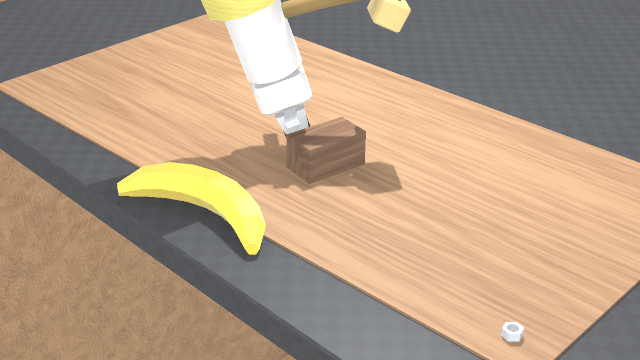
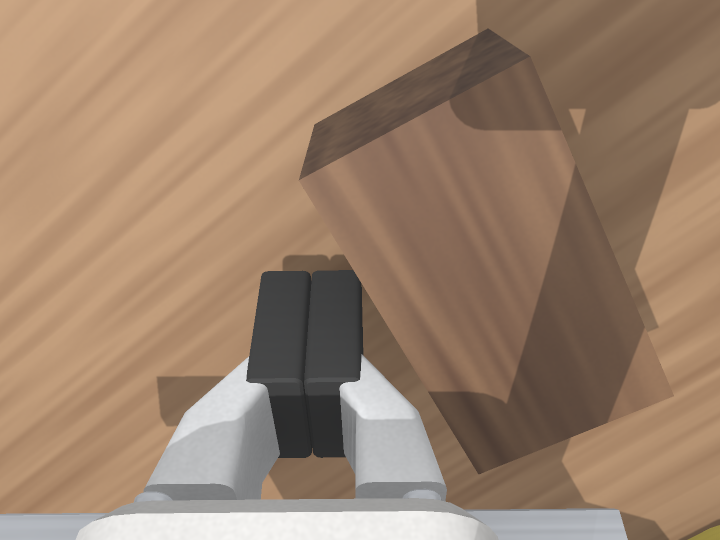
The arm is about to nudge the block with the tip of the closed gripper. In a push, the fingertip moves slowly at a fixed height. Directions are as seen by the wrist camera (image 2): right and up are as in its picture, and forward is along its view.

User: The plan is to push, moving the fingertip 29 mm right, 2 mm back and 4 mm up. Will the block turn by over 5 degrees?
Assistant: Yes
